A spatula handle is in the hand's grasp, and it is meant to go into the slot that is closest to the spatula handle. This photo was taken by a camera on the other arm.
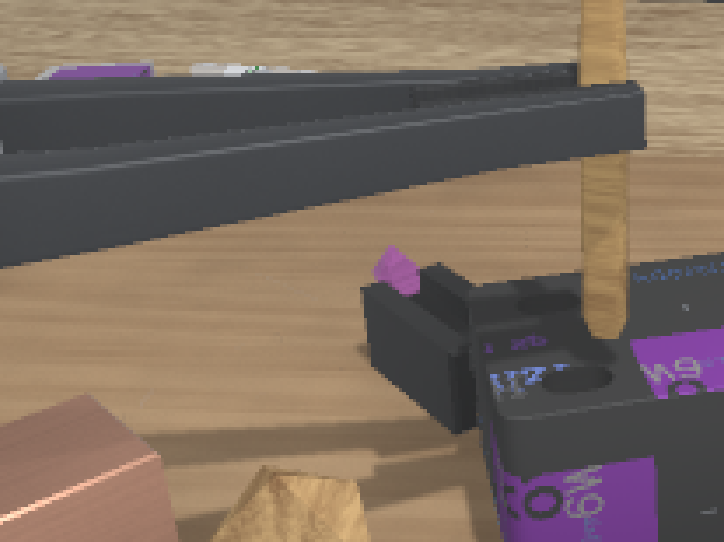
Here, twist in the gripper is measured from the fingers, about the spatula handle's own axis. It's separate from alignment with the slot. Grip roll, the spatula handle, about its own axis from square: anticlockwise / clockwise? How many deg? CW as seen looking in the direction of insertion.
Can't tell exactly from this view: probably between 57 deg clockwise and 21 deg clockwise. I'd look again from closer, or from another side.

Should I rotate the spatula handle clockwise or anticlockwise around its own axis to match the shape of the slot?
Anticlockwise

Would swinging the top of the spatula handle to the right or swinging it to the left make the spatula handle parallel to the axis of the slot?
Left

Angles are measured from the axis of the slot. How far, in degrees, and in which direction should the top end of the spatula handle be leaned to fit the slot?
2° to the left

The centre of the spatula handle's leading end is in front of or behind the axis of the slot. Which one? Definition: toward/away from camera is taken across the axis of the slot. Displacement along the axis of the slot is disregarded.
Behind

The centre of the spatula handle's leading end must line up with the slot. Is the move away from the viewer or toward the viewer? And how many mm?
3.5 mm toward
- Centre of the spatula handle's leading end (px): [605, 335]
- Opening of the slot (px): [577, 379]
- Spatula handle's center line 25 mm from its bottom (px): [604, 210]
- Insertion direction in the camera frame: [0.03, 0.91, 0.41]
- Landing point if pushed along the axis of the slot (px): [606, 368]
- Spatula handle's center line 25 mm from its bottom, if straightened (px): [598, 209]
